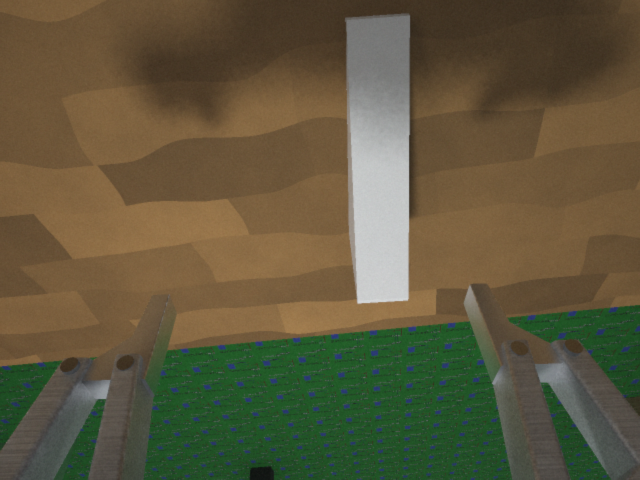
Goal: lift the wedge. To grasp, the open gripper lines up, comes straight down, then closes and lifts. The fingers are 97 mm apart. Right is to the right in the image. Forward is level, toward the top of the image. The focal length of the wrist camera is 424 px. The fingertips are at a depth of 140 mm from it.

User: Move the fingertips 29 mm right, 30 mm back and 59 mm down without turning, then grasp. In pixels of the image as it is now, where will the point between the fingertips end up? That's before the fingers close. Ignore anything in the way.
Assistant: [376, 242]

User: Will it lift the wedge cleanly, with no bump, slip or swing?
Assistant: Yes.

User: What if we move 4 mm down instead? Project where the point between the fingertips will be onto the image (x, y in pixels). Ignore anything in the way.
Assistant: [320, 289]

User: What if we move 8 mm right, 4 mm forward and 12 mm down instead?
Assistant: [342, 264]

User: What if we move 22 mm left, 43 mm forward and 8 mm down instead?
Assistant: [240, 178]

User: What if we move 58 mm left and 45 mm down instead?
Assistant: [173, 215]

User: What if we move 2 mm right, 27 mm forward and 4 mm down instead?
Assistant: [328, 231]

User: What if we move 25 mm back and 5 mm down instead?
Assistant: [320, 330]

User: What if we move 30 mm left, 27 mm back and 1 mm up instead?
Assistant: [240, 349]

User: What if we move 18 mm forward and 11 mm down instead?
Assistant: [319, 236]
